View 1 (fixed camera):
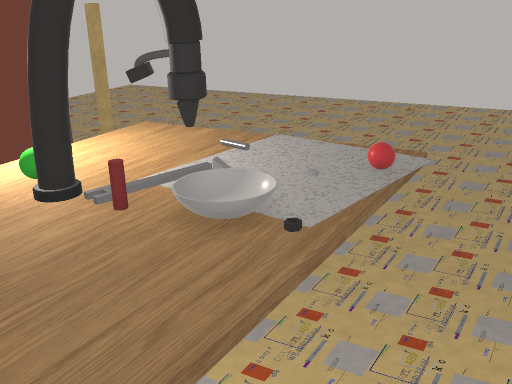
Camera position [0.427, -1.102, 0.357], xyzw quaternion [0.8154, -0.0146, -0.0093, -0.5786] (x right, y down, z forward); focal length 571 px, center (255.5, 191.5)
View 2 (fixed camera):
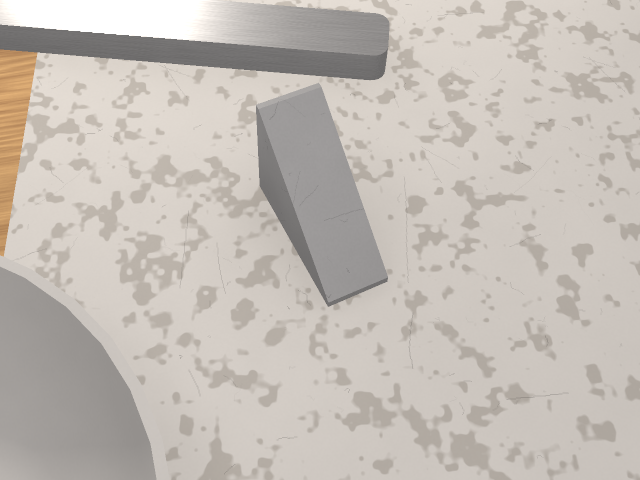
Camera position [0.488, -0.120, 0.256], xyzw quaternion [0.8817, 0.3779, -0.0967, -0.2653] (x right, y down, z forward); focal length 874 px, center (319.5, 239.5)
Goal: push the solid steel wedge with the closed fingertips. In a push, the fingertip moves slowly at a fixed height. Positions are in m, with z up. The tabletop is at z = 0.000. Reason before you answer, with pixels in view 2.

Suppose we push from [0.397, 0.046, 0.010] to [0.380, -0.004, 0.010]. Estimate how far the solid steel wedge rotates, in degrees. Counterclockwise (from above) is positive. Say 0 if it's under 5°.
Center of mass: [312, 190]
Path: [457, 189] to [321, 240]
Looking along the push, its line passes 0.017 m left of the center of mass.
Pushing on the left turns it clockwise.
Answer: -49
